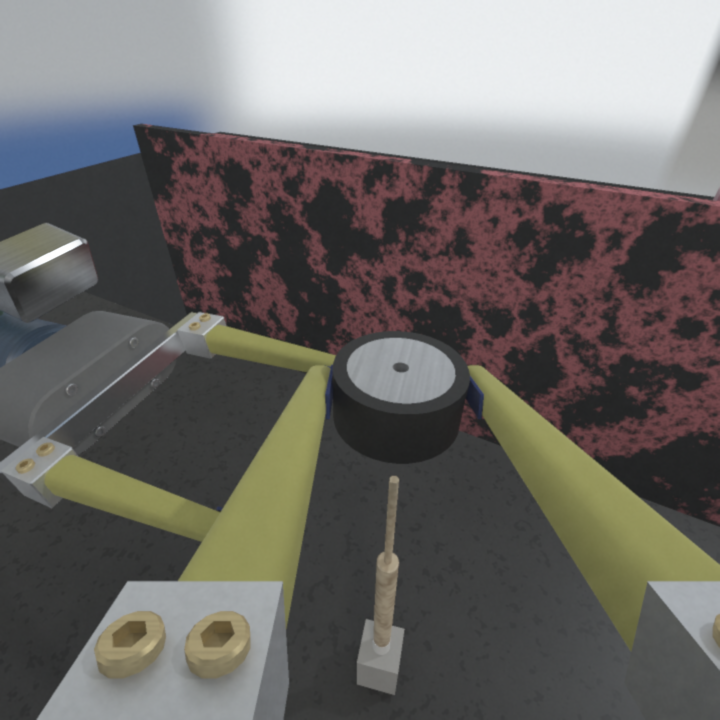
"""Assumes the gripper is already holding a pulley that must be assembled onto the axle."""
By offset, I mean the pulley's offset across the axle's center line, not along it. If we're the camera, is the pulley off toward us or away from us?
away from us
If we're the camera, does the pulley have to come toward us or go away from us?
toward us
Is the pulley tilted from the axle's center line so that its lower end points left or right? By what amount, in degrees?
left, 1.2°
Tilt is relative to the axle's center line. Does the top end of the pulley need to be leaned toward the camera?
Yes
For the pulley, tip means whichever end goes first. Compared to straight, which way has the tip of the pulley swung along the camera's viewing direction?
Toward the camera
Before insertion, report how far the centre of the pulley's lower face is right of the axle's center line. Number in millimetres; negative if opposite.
-1.0
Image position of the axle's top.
x=394, y=479
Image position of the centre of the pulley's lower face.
x=395, y=416
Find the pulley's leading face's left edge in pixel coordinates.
x=334, y=410
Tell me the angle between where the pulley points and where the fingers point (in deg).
70.7°
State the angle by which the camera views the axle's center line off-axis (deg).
36.9°
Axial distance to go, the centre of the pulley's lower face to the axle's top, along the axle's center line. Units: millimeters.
30.4 mm
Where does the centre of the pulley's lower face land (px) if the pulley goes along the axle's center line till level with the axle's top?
x=391, y=477
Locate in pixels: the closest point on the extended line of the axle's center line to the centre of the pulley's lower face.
x=398, y=418
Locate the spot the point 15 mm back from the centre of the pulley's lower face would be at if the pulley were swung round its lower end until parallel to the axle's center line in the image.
x=398, y=380
